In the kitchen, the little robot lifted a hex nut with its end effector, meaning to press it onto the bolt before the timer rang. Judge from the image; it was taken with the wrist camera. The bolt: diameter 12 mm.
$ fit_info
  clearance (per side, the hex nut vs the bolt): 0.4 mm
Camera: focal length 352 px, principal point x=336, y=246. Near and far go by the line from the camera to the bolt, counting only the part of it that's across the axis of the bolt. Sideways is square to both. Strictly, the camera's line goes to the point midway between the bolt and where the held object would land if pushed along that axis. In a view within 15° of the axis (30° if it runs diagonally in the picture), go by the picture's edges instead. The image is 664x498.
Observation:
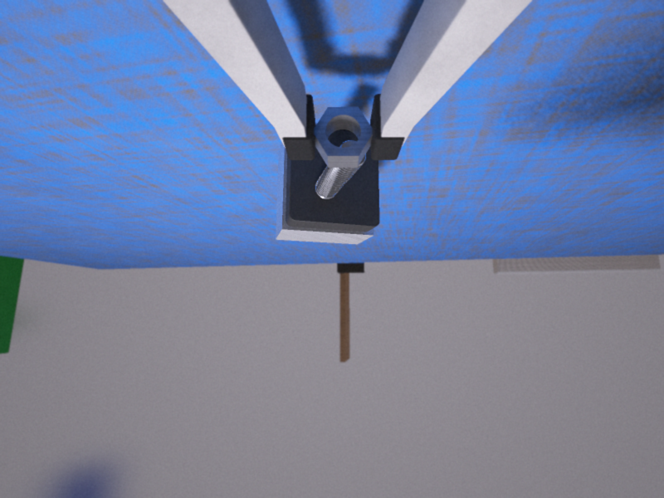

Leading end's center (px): x=342, y=144
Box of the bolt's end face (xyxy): [339, 139, 366, 166]
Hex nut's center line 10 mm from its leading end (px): x=343, y=131
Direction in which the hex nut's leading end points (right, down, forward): [0.00, 0.19, 0.98]
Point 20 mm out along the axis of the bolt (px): x=371, y=128
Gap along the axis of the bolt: 0.46 cm
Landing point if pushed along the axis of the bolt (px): x=339, y=149

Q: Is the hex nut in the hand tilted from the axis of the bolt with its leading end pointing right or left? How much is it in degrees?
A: 14° right

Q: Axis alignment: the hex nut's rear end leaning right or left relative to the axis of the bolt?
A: Left

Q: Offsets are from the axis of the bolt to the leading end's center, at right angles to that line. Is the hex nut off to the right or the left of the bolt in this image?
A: The left

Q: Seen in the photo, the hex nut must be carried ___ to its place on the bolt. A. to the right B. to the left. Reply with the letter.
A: A
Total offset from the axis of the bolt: 0.58 cm
